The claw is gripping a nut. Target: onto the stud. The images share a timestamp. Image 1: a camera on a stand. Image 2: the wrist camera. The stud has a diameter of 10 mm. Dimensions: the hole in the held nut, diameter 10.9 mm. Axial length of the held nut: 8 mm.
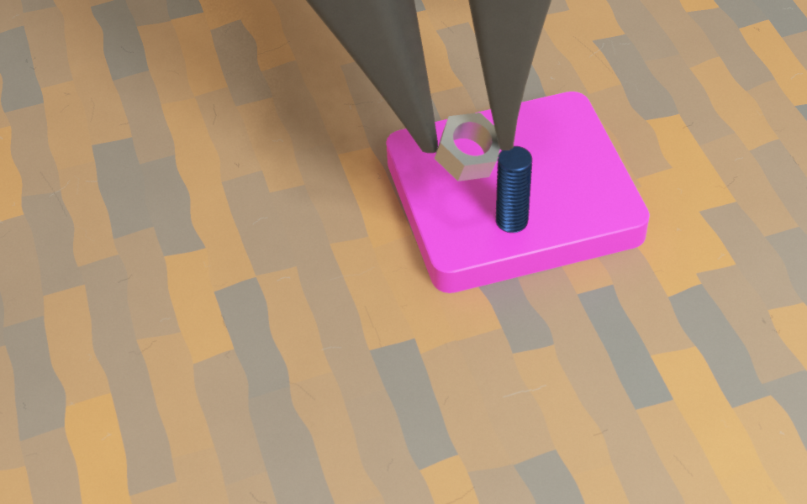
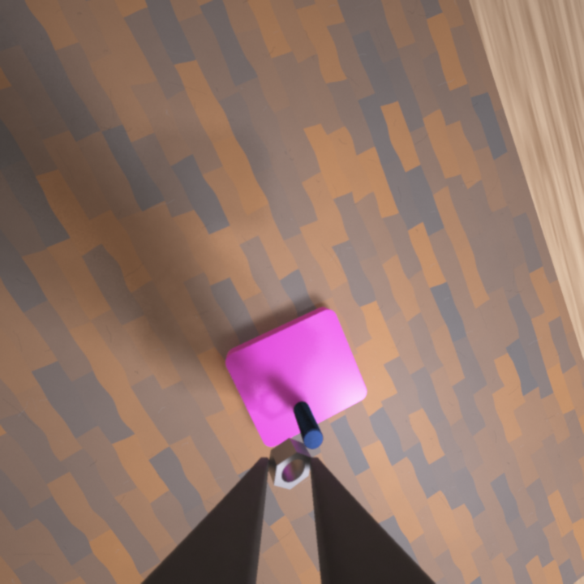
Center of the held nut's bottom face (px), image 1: [465, 155]
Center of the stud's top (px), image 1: [515, 157]
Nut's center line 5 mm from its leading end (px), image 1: [469, 145]
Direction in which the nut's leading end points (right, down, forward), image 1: [-0.19, 0.46, 0.87]
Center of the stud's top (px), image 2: [313, 439]
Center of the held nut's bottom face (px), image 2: [285, 454]
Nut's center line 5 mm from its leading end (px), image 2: [290, 464]
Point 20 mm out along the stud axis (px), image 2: [326, 472]
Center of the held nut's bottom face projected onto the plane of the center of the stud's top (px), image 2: [284, 450]
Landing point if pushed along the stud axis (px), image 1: [465, 162]

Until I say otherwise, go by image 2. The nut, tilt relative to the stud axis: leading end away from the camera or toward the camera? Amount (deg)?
Toward, 13°

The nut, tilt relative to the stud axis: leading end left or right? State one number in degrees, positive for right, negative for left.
-11

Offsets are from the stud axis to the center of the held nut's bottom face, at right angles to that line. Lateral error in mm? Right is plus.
-14 mm

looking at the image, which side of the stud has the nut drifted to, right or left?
left
